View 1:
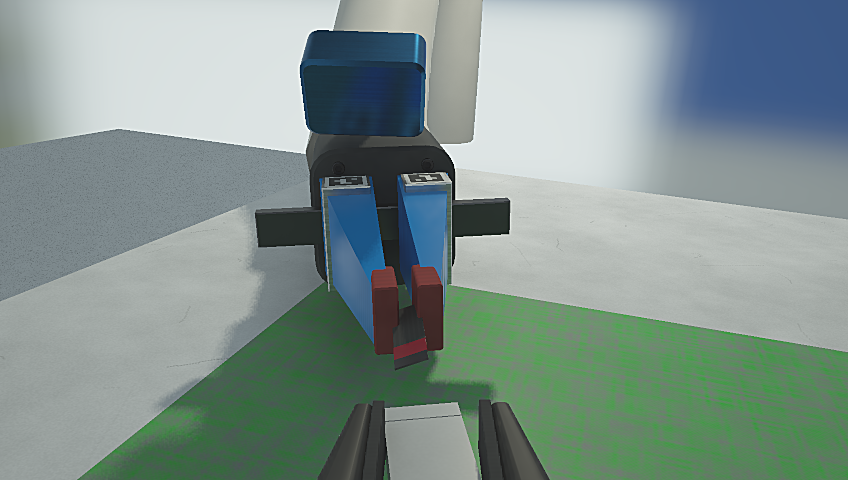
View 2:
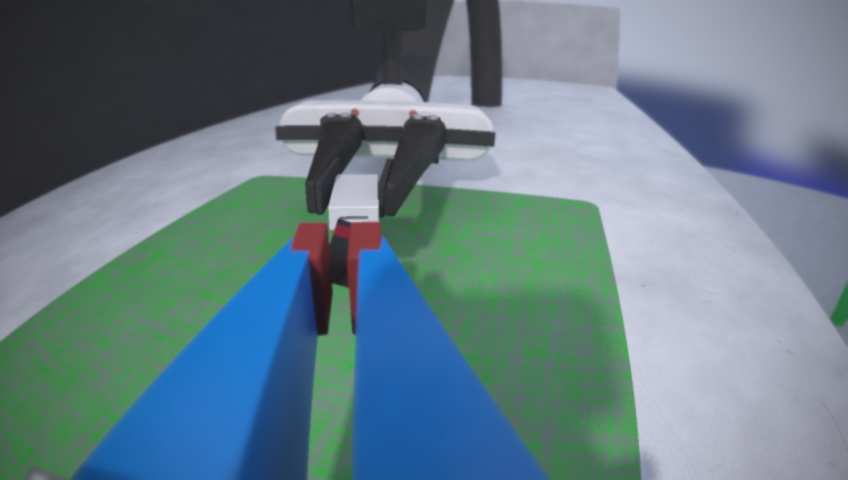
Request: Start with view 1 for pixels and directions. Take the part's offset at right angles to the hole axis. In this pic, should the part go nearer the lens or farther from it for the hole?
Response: Farther
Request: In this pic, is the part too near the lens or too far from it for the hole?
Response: Too near
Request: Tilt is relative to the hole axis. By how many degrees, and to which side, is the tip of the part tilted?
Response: 3.2° to the left
